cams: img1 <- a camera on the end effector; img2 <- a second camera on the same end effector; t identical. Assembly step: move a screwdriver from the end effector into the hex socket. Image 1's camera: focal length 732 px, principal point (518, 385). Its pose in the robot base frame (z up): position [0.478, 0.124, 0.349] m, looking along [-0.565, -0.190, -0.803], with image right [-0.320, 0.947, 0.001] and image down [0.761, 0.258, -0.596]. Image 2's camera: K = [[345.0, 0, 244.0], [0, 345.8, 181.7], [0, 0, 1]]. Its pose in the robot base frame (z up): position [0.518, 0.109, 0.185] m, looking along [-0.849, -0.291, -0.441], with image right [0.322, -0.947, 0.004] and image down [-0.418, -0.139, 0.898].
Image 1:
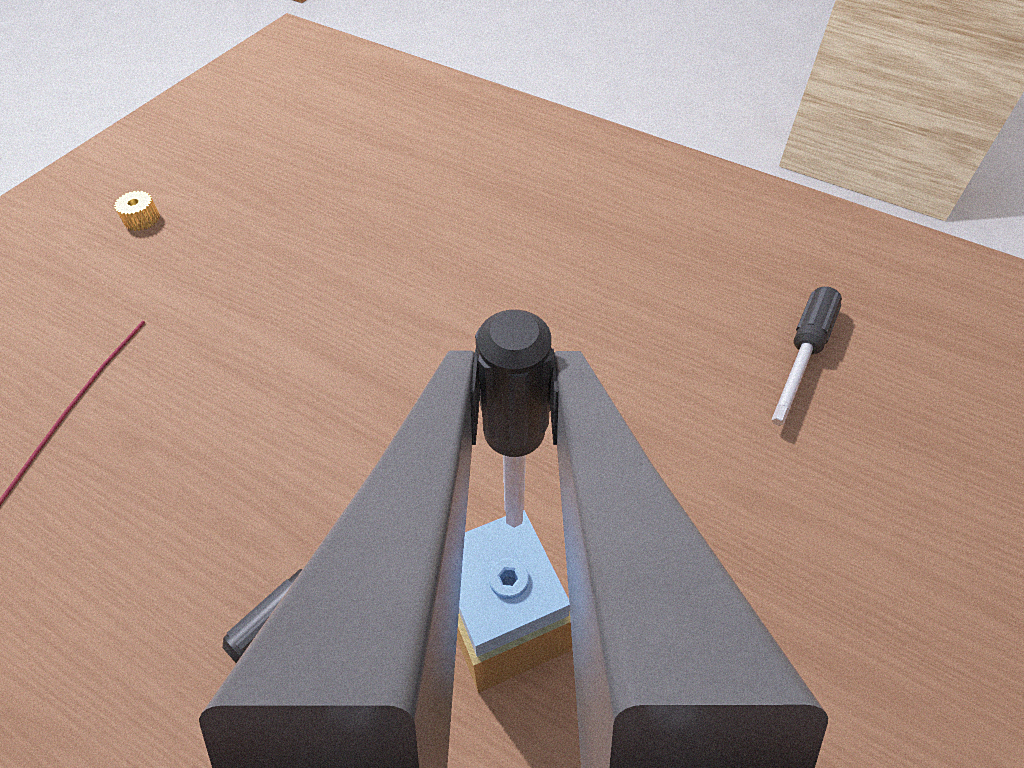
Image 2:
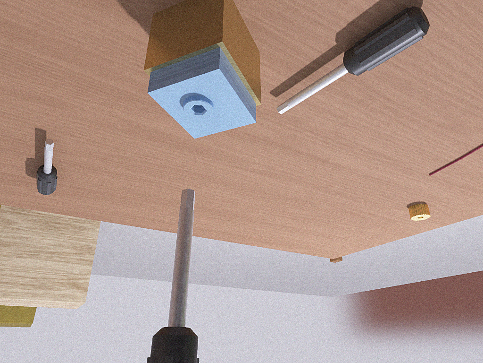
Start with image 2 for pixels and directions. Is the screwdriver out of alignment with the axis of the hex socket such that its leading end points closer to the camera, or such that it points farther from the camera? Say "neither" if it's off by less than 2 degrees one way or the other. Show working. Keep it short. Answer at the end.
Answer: If it were straight, the screwdriver would be seen about 66° from end-on
It's seen about 63° from end-on
Its tail end leans 66 - 63 = 3° closer to the camera, so its leading end points farther from the camera
So: farther

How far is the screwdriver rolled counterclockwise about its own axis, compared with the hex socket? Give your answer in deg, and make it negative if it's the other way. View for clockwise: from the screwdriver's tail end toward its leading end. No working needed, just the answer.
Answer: -24

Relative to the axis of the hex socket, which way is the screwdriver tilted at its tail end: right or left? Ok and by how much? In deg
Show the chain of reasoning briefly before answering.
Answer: Leading end at (188, 191)
50 mm back along its center line: (178, 303)
If it were straight, that would be at (180, 304)
The difference has a component of 1.6 px left
At about 2.54 px/mm, that's 1.6 / 2.54 = 0.6 mm
Its tail end leans asin(0.6 / 50) = 1° that way, so its leading end points right
So: 1 degree left

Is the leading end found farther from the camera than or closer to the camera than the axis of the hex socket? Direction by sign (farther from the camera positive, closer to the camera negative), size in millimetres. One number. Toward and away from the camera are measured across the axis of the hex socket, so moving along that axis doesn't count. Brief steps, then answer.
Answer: Image 2: leading end at (188, 191), hex socket at (198, 110)
Image 1: leading end at (514, 519), hex socket at (508, 576)
Let g be the gap along the axis, d the offset away from image 2's camera, and s the offset to the right in image 2
s ≈ -1.8 mm
In image 2 it looks 37.4 mm out along the axis: 0.79 g + 0.61 d = 37.4
In image 1 it looks 19.2 mm out along the axis: 0.37 g + 0.91 d + 0.18 s = 19.2
Solving: g = 44.9 mm, d = 3.2 mm
So: 3.2

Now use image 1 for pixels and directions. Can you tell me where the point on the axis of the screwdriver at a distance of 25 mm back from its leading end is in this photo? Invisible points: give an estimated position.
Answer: (514, 488)

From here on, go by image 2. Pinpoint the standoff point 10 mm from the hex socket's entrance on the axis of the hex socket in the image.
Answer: (197, 126)

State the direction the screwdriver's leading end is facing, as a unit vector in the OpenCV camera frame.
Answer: [0.00, -0.87, 0.49]

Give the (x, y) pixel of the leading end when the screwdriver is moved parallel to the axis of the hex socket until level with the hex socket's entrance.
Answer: (194, 113)

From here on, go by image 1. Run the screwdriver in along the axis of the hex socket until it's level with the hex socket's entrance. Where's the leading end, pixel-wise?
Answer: (514, 570)

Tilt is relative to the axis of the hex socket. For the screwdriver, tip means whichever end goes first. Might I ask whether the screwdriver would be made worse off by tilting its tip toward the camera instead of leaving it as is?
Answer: No
